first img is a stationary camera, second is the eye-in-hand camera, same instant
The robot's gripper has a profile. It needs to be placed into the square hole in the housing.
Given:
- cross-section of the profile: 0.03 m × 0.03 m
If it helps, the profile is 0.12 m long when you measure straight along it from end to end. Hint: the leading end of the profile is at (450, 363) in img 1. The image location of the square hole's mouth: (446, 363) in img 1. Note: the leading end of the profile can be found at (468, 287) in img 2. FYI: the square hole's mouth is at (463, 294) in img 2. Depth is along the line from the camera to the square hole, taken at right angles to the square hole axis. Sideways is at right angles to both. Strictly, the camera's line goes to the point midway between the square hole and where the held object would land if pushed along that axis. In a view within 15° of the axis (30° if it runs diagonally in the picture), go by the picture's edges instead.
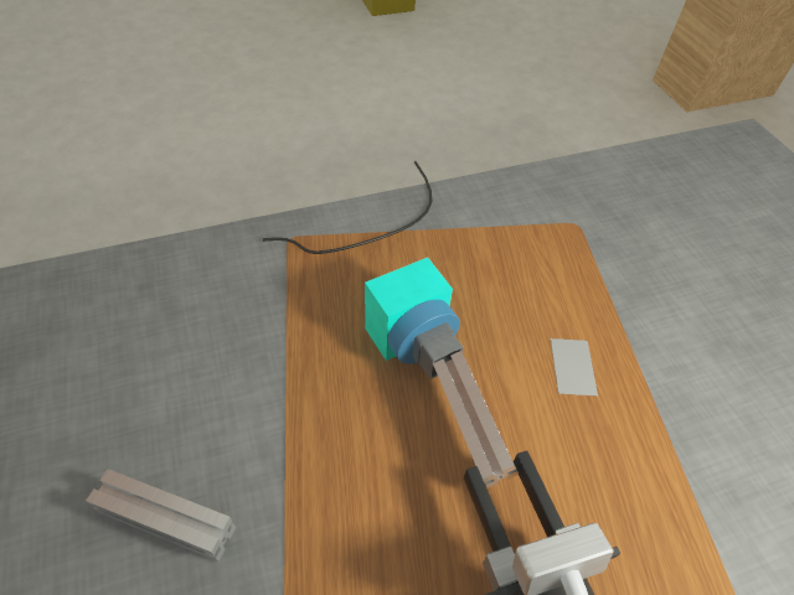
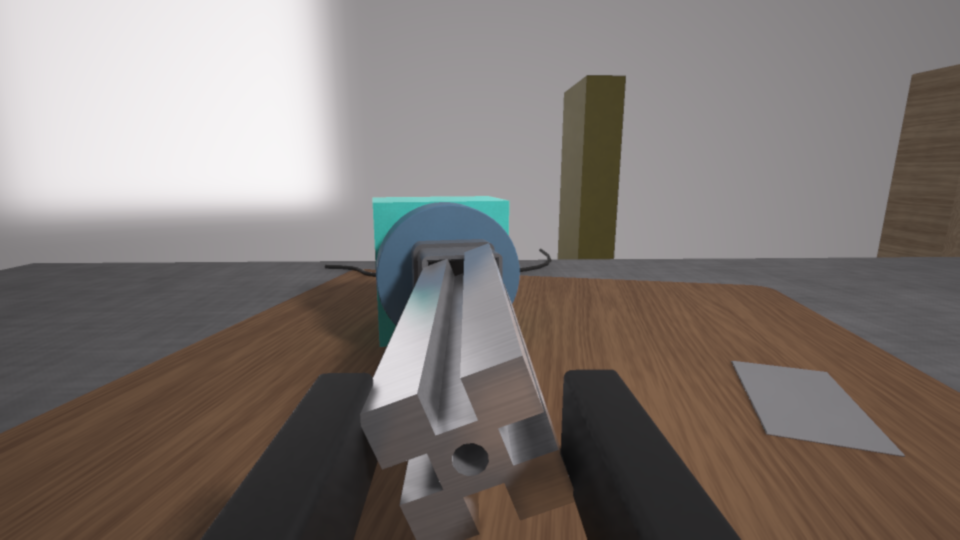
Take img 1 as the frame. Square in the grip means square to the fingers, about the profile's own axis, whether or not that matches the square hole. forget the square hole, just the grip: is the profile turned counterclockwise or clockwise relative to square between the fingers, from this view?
counterclockwise
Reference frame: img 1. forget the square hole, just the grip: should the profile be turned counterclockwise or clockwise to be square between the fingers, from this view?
clockwise
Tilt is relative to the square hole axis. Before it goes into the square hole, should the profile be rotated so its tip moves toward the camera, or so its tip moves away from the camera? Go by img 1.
It should be rotated so its tip moves toward the camera.
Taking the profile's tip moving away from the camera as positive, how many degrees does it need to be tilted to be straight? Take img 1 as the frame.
-5°
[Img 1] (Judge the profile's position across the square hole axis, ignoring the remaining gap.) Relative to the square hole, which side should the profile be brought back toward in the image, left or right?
Left
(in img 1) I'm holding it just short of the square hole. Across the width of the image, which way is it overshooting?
To the right.
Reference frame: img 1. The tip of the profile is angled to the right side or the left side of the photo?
It is angled to the right side.
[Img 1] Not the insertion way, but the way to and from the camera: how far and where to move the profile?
3.3 mm farther from the camera
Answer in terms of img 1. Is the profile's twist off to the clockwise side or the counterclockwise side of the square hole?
counterclockwise
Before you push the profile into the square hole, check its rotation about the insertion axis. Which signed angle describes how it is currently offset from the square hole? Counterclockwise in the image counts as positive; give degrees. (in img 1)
+21°
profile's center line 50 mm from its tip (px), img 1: (469, 407)
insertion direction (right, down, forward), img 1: [-0.49, -0.70, 0.52]
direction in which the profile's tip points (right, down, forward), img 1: [-0.31, -0.75, 0.58]
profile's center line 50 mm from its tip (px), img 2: (468, 325)
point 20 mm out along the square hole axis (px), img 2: (472, 307)
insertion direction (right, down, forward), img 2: [-0.22, -0.21, 0.95]
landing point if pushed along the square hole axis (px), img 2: (466, 285)
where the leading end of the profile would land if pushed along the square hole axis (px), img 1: (448, 360)
